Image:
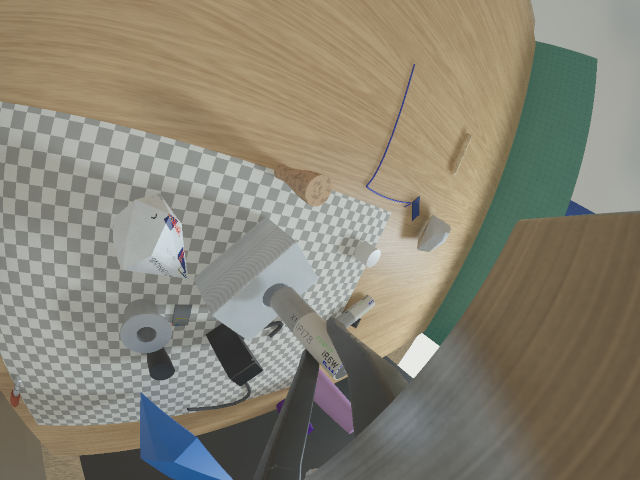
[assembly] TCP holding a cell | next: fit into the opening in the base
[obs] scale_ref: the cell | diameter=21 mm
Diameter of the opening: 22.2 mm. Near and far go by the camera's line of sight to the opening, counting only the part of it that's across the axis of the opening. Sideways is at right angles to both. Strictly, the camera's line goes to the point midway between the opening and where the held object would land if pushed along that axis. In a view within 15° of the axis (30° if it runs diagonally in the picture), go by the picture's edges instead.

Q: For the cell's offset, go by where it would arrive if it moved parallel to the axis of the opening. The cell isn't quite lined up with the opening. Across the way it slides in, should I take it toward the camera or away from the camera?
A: away
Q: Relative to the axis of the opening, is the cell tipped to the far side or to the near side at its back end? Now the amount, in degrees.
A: 0°
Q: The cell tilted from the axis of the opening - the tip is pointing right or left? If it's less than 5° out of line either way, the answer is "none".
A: none
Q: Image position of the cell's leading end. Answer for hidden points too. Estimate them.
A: [282, 298]
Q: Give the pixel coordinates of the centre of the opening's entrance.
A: [275, 296]
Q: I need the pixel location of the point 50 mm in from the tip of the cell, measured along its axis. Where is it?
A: [326, 345]
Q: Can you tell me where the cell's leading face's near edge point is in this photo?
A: [276, 291]
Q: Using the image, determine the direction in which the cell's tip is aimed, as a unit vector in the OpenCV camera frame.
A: [-0.62, -0.45, 0.64]
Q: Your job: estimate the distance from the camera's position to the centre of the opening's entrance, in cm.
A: 20.2 cm
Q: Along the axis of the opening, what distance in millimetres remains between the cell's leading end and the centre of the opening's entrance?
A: 9.8 mm
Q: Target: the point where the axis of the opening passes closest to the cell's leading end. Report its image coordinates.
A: [282, 303]
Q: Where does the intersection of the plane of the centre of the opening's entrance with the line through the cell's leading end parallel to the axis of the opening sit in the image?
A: [275, 290]
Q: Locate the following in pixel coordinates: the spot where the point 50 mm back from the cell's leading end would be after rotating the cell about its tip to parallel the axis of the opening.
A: [326, 345]
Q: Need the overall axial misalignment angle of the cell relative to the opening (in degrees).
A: 1°
